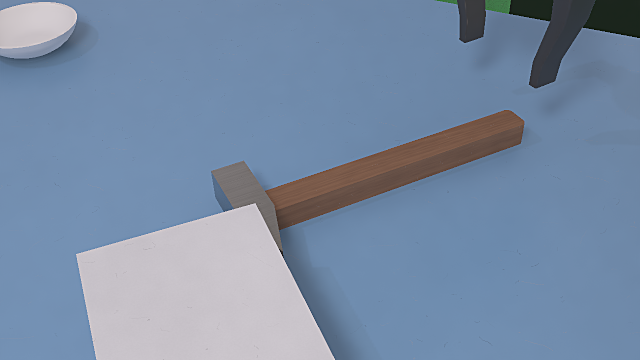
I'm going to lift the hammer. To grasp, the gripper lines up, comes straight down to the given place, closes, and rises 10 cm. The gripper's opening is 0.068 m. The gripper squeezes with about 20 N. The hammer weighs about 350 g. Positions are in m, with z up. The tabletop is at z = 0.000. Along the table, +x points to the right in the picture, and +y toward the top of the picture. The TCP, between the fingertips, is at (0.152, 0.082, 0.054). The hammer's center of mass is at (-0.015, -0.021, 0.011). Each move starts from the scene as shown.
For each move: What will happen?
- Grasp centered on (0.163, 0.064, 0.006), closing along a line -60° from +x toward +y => It swings in the fingers, since they grip too far from its center of mass.
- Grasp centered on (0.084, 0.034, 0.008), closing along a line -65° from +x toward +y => It swings in the fingers, since they grip too far from its center of mass.
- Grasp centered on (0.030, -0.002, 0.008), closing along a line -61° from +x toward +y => It's held firmly, and lifts cleanly.
